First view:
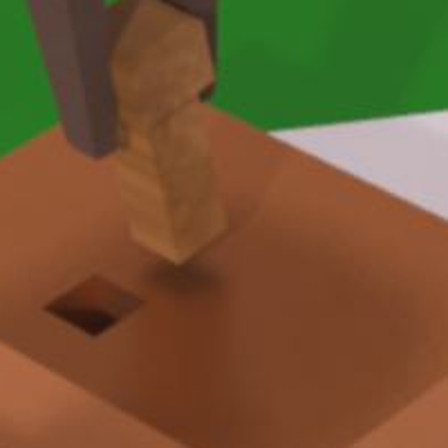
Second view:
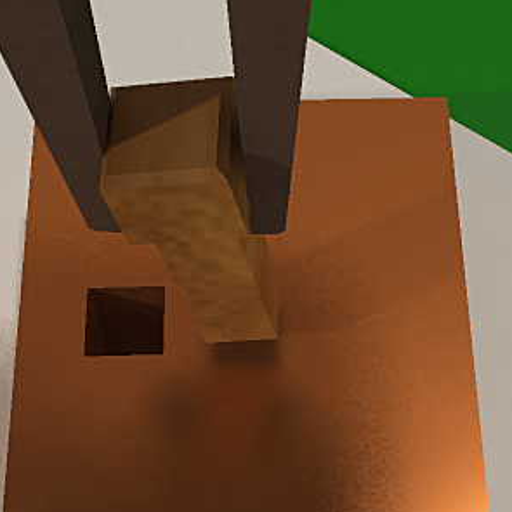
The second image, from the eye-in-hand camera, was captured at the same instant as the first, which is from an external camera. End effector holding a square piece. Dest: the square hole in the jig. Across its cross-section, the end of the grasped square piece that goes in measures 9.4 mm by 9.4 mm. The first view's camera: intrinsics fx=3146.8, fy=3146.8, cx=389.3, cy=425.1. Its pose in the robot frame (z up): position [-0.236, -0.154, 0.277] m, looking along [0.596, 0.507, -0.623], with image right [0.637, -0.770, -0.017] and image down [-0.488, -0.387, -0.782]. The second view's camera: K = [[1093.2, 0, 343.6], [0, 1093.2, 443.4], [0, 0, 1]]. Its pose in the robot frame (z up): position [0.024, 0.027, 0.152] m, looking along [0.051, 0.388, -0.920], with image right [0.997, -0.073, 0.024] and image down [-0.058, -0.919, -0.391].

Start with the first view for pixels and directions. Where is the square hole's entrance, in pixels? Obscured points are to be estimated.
[95, 305]

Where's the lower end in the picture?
[180, 233]

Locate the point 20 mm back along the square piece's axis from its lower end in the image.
[154, 122]

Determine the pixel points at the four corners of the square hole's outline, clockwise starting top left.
[41, 308], [95, 273], [149, 302], [94, 337]

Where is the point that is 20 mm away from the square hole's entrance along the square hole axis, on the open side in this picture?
[83, 183]

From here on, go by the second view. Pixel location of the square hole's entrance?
[125, 320]

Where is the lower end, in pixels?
[243, 309]

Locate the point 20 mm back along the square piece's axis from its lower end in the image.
[205, 221]

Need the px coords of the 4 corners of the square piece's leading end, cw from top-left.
[210, 281], [279, 276], [277, 338], [206, 342]

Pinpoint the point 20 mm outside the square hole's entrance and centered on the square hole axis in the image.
[97, 236]

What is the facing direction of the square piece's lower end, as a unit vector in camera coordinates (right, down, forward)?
[0.13, 0.39, 0.91]

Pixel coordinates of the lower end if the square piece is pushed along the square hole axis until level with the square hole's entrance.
[244, 323]

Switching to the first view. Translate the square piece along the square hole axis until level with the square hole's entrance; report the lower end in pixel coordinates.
[181, 255]

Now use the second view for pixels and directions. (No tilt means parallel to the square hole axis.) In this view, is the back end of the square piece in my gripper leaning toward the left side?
Yes

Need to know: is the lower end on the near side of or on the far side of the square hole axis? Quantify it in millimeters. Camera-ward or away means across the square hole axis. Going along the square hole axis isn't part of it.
4 mm to the near side

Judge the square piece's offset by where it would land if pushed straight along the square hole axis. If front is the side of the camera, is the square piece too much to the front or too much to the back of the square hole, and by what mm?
Too much to the front, 4 mm.

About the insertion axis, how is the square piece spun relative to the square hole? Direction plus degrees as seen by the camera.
CW 3°

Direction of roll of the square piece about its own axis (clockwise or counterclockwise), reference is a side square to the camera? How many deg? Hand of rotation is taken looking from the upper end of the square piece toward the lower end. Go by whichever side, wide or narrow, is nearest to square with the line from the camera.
22° clockwise

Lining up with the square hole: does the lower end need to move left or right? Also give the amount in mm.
16 mm left

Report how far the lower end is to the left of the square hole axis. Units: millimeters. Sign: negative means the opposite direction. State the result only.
-16

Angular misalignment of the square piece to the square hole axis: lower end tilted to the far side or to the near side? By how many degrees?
2° to the near side

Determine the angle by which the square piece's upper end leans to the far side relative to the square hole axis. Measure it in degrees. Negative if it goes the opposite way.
2

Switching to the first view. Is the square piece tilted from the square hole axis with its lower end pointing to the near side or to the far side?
Far side

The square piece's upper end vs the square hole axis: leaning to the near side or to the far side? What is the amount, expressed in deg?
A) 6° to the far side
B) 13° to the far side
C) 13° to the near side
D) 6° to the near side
D
